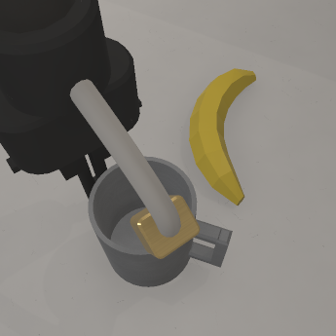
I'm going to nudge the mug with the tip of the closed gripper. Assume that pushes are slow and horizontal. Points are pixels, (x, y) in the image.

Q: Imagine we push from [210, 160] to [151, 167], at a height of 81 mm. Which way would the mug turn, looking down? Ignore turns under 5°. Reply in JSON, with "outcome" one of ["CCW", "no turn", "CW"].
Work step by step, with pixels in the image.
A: In the image, it goes mostly left.
The center of mass is at [153, 230]. Projected to the push's height, it's at [150, 207].
The push's line passes above the center of mass.
Pushing left, above the center of mass, turns it counterclockwise.
Answer: {"outcome": "CCW"}
